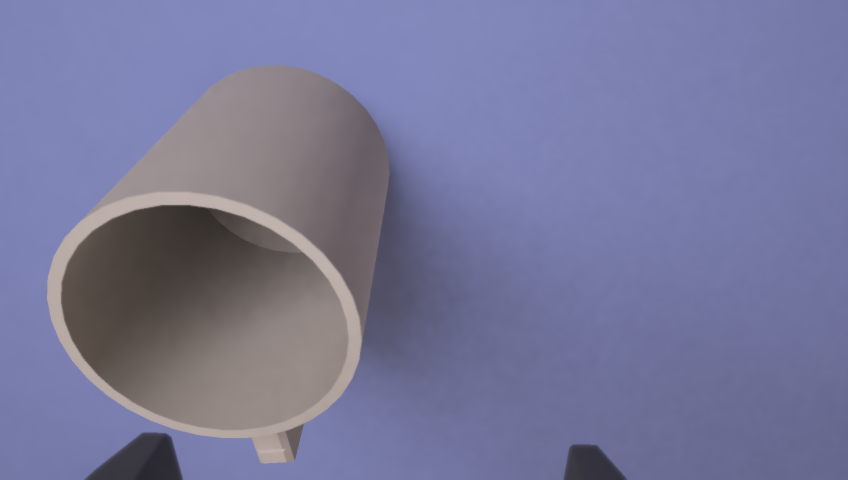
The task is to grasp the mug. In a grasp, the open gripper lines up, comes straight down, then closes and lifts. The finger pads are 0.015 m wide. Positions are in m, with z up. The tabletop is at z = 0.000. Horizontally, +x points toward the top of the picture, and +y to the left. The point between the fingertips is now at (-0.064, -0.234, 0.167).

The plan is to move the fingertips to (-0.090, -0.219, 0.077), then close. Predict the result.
It's held firmly, and lifts cleanly.

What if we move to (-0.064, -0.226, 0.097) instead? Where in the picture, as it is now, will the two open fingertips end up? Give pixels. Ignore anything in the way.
(242, 241) and (490, 246)
